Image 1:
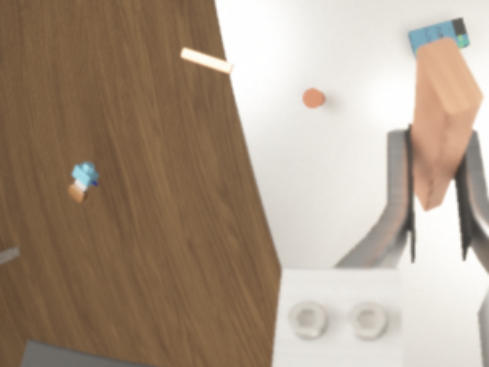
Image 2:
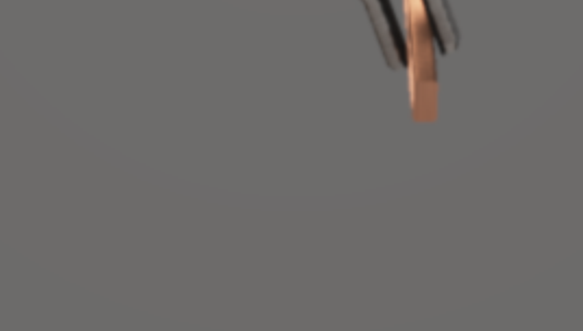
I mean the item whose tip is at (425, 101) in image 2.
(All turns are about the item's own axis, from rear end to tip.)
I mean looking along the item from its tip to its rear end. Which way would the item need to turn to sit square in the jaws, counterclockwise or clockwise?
counterclockwise
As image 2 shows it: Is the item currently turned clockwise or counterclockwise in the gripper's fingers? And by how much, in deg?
22° clockwise
